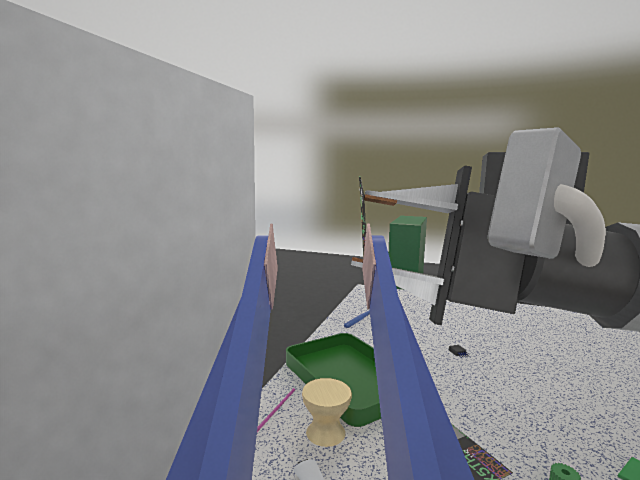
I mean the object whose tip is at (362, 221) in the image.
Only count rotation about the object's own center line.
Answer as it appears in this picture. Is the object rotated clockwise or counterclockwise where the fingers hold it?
counterclockwise
